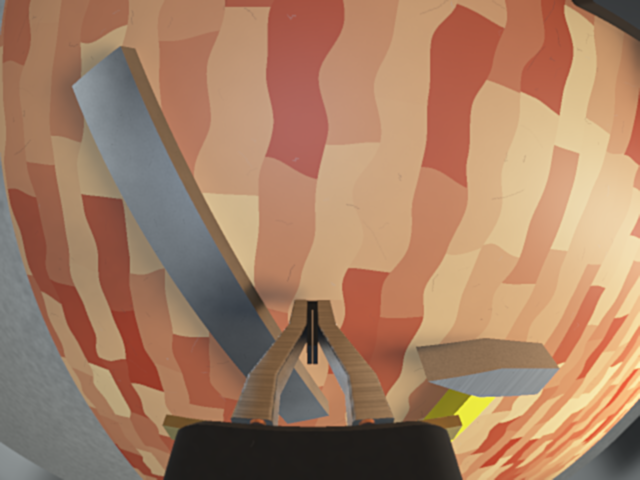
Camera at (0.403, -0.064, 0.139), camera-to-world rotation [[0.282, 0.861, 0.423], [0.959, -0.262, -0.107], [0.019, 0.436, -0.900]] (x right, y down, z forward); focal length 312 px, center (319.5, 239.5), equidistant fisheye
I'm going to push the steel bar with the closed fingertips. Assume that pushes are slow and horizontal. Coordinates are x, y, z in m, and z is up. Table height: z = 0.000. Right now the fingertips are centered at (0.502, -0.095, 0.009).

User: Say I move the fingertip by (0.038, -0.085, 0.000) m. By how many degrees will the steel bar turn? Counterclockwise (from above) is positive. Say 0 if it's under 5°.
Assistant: -28

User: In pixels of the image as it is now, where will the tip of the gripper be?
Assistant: (209, 375)

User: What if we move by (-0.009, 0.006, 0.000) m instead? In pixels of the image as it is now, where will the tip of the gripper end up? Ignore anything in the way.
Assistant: (318, 293)

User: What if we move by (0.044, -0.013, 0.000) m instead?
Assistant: (313, 365)

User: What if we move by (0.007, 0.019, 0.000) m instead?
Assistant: (351, 310)
